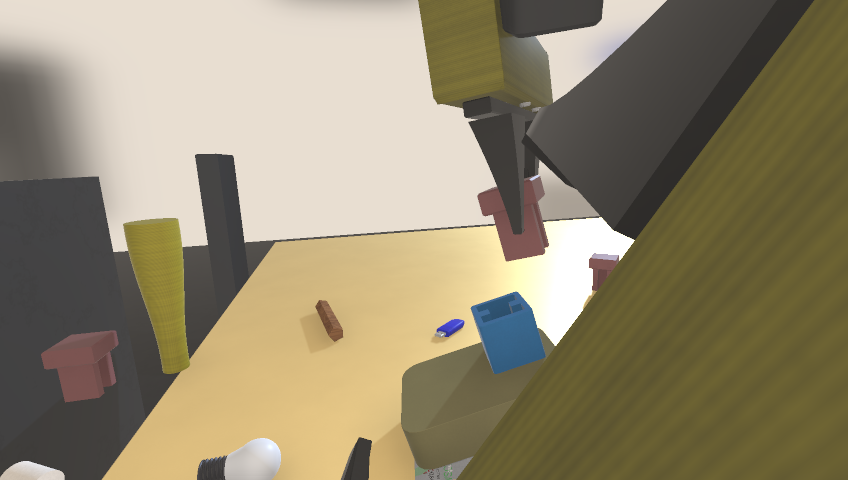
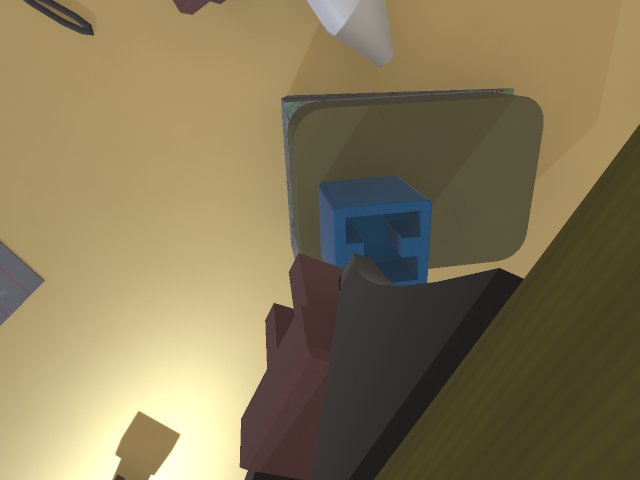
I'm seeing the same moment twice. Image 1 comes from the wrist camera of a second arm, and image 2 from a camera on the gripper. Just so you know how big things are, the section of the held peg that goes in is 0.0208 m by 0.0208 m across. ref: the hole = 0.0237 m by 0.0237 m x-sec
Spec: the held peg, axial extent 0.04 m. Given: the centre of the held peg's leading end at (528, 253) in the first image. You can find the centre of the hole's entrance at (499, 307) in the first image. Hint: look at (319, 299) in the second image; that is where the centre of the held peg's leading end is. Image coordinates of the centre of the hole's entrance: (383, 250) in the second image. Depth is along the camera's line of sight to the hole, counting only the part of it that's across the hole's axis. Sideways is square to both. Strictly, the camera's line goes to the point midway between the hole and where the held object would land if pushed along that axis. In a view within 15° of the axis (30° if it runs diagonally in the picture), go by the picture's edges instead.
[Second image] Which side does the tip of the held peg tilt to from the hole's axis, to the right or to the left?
Right
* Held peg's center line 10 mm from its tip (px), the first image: (523, 235)
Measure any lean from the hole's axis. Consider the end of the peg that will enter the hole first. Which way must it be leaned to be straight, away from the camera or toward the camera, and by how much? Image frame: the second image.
Away from the camera, 4°
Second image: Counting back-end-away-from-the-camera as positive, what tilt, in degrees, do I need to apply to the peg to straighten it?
-4 degrees
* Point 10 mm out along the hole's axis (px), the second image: (393, 263)
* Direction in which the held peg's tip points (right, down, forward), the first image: [0.29, 0.95, 0.11]
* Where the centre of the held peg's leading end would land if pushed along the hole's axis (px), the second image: (305, 257)
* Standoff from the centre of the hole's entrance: 25.4 mm
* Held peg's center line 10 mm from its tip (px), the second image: (325, 324)
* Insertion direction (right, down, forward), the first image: [0.31, 0.93, 0.20]
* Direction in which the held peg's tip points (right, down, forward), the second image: [-0.13, -0.46, 0.88]
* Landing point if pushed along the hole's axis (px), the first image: (539, 294)
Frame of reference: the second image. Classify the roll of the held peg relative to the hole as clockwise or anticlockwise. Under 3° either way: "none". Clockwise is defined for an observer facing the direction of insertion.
Clockwise
